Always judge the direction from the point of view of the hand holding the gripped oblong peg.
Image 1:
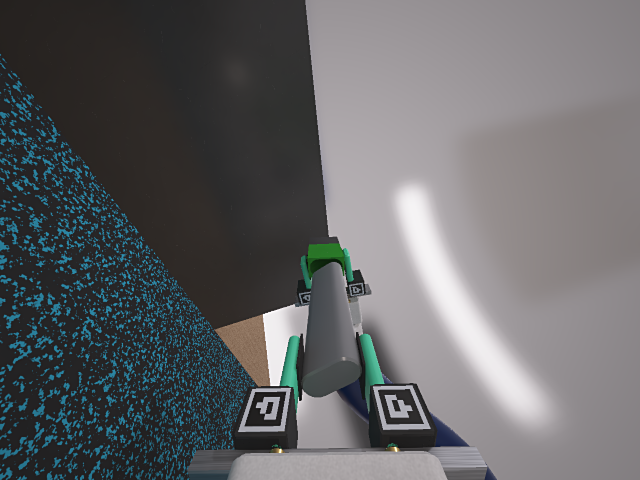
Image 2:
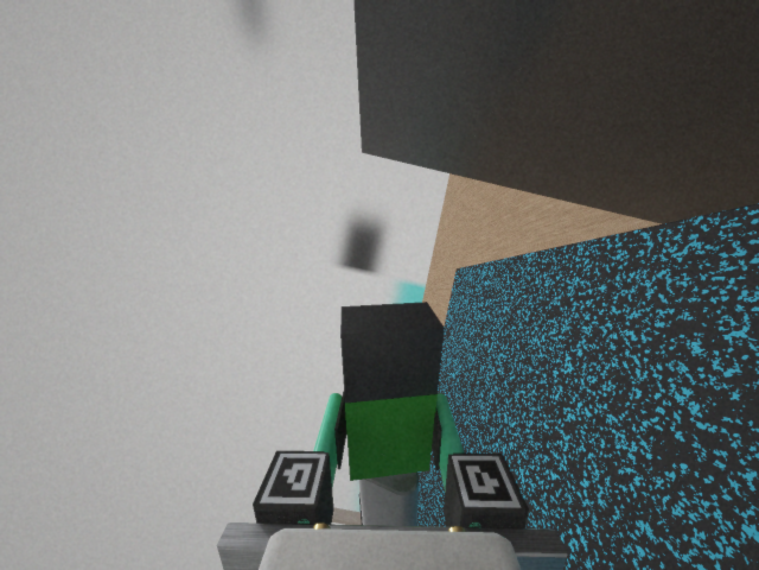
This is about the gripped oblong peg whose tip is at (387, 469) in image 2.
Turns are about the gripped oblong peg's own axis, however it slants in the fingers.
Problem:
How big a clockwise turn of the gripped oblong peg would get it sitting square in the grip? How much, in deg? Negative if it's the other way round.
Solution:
31

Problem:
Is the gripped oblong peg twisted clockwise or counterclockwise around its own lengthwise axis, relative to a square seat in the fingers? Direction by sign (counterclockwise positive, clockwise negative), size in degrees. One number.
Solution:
31

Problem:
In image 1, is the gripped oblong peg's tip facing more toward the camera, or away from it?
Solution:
away
